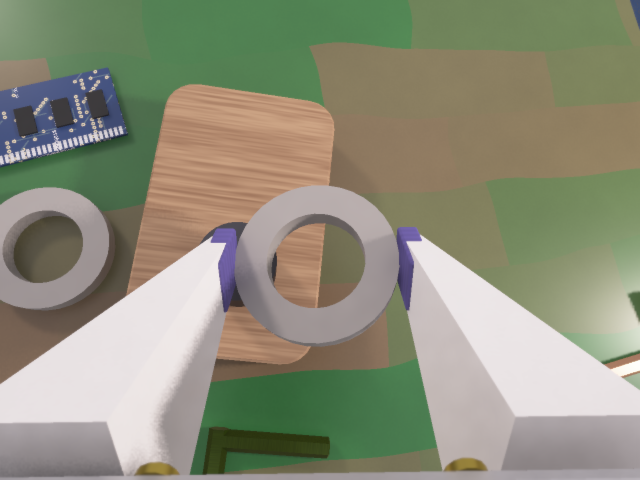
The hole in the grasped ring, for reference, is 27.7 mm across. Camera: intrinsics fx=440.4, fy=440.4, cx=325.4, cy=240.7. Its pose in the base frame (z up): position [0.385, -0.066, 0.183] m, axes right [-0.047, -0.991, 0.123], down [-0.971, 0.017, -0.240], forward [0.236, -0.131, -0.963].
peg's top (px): (236, 260)
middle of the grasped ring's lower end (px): (318, 266)
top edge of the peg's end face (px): (238, 221)
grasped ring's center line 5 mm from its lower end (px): (316, 261)
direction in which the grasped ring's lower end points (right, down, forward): [0.08, 0.35, 0.93]
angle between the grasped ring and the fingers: 48°

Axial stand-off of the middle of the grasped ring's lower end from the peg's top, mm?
Can't tell exactly from nearly end-on: roughly 8 to 23 mm. A side view would settle it.
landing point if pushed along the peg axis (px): (314, 273)

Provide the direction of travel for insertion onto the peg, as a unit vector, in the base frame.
[0.00, 0.00, -1.00]

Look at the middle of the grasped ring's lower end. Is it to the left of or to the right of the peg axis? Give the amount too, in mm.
right, 24.5 mm

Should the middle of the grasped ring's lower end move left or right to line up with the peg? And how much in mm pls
left, 24.5 mm

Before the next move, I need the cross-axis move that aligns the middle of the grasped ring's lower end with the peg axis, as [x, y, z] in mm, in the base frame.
[4.8, 24.3, 0.0]

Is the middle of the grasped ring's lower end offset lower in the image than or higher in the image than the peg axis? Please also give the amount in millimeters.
lower, 3.6 mm

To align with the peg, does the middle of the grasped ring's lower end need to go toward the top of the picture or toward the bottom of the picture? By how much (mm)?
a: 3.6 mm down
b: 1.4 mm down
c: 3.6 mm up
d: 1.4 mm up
c

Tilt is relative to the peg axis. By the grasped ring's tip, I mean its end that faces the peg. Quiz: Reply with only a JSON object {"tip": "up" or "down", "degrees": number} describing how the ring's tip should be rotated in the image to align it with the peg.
{"tip": "up", "degrees": 7}

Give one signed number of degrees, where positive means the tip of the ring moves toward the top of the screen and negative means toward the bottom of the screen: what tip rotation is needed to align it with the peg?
7

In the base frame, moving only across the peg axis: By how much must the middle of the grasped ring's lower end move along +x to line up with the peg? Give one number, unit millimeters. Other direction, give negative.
+4.8

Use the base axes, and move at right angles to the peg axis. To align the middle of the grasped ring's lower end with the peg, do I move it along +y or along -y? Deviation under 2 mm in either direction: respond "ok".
+y

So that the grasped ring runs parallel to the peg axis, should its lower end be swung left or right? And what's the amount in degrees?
left, 12°

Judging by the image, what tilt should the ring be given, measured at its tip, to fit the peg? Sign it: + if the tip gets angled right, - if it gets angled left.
-12°
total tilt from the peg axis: 13°
